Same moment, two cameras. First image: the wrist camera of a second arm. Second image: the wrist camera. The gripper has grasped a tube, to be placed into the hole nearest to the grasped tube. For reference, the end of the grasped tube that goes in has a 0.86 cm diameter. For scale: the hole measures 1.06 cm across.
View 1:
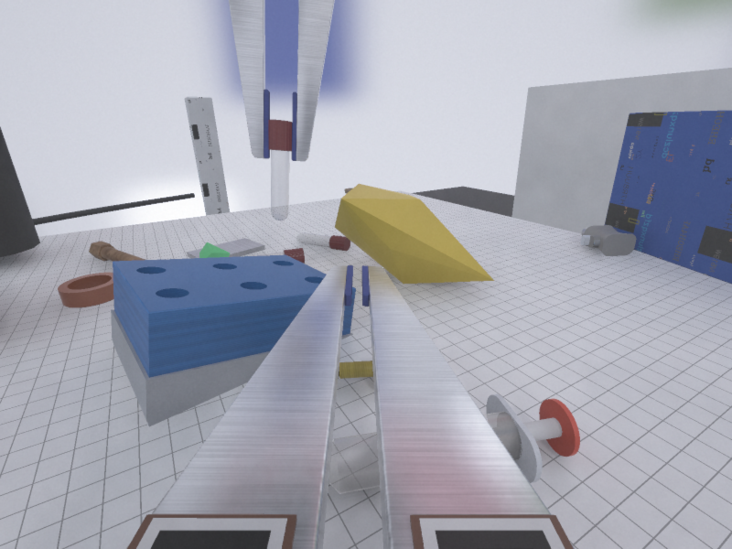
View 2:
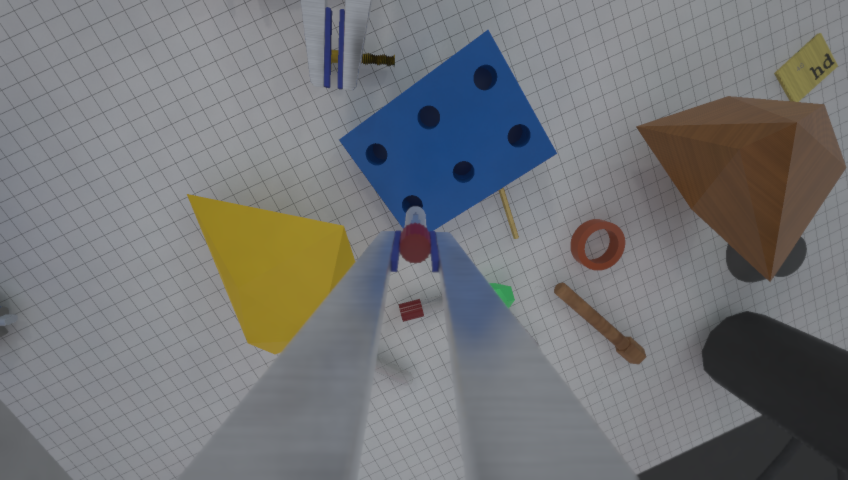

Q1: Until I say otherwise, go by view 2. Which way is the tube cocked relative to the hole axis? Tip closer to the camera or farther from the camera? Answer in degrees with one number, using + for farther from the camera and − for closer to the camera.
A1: +3

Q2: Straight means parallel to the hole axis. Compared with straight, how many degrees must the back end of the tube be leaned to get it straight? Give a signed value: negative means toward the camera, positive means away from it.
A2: +3°

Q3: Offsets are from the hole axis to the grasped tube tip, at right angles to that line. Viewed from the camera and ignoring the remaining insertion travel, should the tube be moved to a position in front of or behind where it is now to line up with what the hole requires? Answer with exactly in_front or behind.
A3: behind

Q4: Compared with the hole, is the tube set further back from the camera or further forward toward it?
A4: Further forward
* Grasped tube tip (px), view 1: (279, 220)
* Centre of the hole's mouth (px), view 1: (283, 263)
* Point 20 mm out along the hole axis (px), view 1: (286, 224)
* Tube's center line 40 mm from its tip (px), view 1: (280, 134)
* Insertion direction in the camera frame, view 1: [-0.13, 0.96, 0.25]
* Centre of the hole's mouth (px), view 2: (412, 205)
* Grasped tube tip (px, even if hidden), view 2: (415, 213)
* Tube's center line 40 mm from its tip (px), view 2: (415, 242)
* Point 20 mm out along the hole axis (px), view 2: (408, 217)
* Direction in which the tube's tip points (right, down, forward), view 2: [-0.02, -0.32, 0.95]
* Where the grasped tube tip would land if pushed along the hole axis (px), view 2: (418, 201)
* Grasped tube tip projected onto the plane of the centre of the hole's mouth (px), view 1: (276, 263)

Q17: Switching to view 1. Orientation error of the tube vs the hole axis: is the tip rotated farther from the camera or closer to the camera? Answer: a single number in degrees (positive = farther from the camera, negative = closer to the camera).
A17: +1

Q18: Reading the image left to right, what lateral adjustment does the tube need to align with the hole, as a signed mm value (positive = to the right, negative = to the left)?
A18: +3.4 mm

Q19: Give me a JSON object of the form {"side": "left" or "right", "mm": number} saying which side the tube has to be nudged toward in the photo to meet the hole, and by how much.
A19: {"side": "right", "mm": 3.4}
